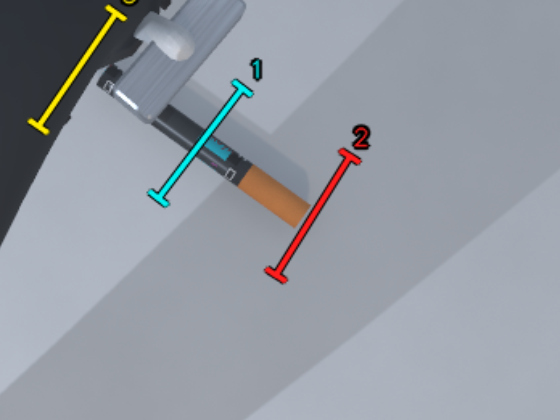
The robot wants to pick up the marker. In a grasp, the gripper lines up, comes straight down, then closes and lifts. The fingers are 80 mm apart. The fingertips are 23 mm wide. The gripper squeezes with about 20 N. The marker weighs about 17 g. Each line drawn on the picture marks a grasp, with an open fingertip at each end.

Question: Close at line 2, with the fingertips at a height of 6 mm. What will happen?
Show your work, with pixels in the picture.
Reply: Open fingertips: (276, 275) and (349, 156)
Way in: clear.
The fingers overlap it by 10 mm from their tips.
Width at the pads: 16 mm
Once gripped, the pads press on it head-on.
Weight: about 17 g
Center of mass: (203, 145), 68 mm horizontally from the middle of where it's gripped
The pads can hold that.
Answer: It's held firmly, and lifts cleanly.
